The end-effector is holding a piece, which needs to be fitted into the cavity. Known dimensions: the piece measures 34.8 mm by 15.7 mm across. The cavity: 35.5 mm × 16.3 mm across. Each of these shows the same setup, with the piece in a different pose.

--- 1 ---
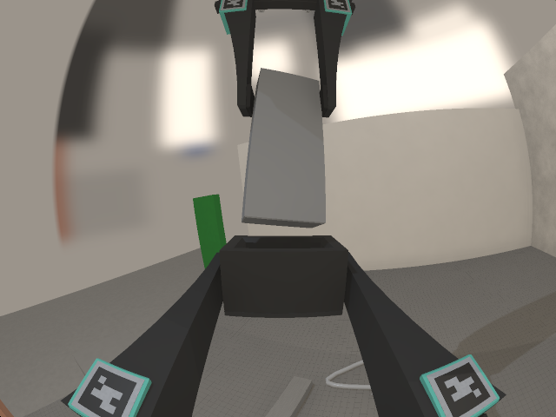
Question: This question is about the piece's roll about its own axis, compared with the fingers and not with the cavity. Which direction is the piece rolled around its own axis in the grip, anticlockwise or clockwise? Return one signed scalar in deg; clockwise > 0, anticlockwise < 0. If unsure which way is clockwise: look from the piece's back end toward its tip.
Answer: -14

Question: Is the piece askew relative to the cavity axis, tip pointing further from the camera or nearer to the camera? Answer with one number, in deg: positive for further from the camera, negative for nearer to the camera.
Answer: -17

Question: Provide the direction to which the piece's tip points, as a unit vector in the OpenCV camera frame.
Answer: [-0.04, 0.97, -0.23]

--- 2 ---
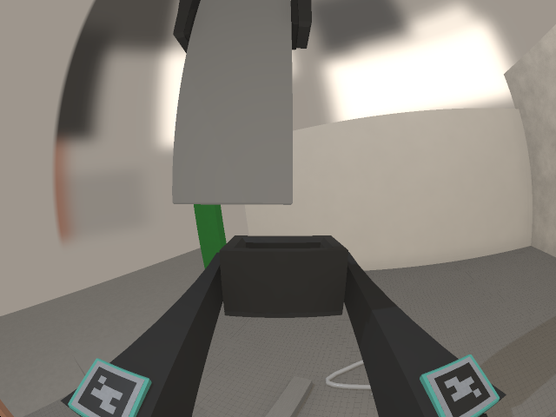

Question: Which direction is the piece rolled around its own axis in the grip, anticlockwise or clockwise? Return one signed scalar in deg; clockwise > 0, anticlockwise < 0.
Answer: 0

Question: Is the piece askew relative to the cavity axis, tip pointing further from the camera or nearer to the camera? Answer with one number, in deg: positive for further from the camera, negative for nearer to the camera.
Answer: 0

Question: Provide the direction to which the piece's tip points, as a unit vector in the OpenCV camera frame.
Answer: [-0.01, 1.00, 0.07]

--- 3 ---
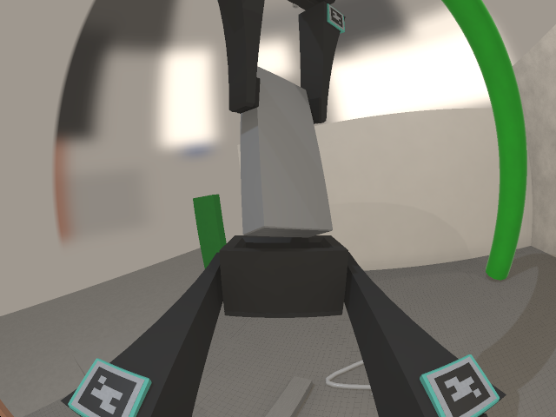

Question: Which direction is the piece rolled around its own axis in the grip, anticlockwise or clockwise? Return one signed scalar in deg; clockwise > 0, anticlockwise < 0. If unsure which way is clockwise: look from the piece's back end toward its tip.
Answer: -1

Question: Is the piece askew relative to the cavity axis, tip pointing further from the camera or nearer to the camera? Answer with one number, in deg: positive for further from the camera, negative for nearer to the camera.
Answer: -21

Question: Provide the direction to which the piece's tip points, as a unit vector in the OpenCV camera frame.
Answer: [0.09, 0.95, -0.29]

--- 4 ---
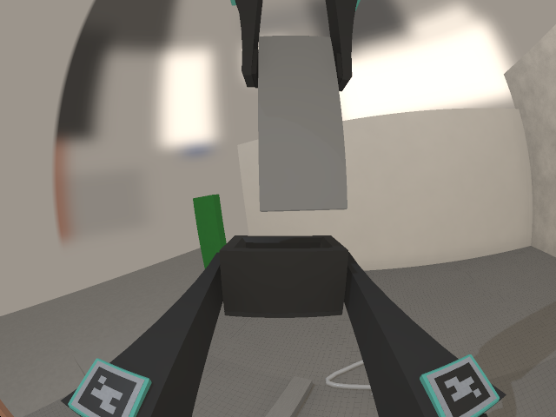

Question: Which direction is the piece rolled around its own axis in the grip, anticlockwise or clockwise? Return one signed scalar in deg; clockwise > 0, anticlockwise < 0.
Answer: 1

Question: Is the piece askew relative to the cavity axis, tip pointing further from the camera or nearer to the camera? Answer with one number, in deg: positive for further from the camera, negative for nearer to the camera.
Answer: -2

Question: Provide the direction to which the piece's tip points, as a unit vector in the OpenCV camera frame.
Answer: [0.03, 1.00, 0.03]

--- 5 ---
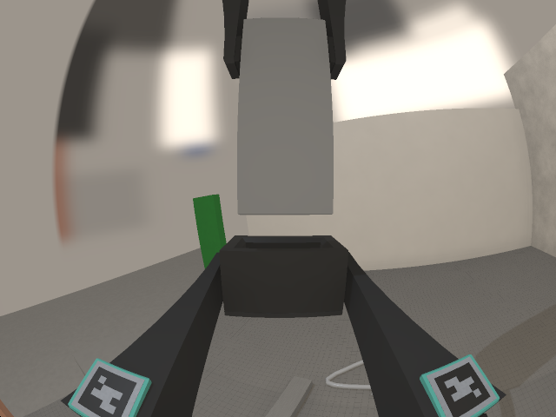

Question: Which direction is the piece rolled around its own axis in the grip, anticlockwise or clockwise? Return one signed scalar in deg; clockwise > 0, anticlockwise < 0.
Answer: 0

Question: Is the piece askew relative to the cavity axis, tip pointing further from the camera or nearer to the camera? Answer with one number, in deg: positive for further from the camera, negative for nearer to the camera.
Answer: 3

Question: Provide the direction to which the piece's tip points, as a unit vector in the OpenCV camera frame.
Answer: [0.00, 0.99, 0.13]

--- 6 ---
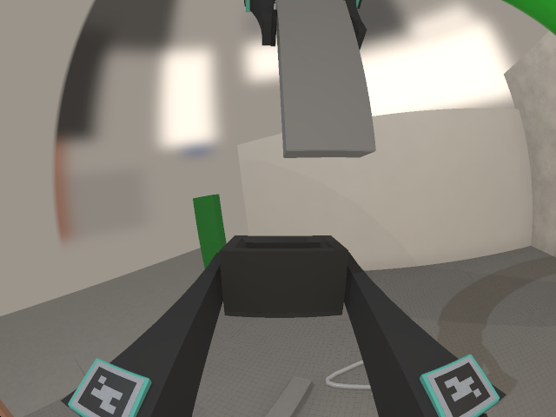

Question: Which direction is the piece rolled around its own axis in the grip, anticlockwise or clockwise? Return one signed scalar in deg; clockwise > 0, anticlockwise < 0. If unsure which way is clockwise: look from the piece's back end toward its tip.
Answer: 0

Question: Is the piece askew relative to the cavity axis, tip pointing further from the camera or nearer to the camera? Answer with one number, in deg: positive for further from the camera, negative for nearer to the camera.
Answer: 0

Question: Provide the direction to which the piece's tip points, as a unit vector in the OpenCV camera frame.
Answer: [0.05, 1.00, 0.06]

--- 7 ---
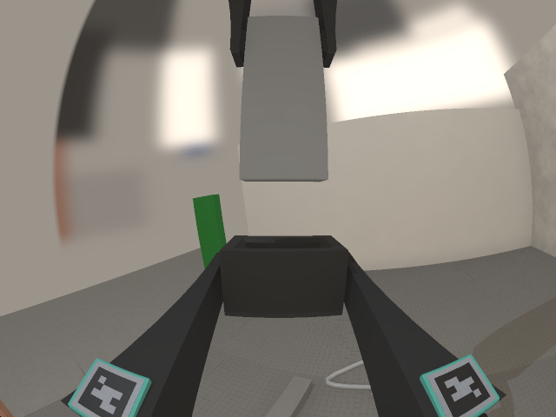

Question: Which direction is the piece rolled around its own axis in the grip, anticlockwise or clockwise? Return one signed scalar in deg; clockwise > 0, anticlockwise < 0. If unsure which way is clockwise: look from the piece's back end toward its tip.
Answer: 0

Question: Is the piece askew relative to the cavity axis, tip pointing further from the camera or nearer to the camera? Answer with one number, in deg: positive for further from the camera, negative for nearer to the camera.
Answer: 0

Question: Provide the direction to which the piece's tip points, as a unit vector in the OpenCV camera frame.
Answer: [0.00, 1.00, 0.07]

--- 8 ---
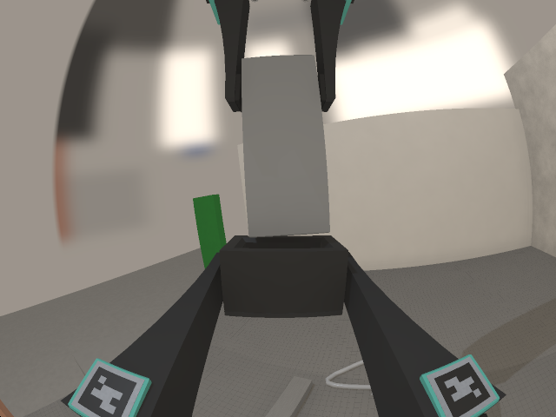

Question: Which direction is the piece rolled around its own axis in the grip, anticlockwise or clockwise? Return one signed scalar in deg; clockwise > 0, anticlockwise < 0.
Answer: 0

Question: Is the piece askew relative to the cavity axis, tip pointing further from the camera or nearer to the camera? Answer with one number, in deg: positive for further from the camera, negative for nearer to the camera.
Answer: 0

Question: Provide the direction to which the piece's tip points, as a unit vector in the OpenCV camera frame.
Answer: [0.06, 1.00, 0.07]
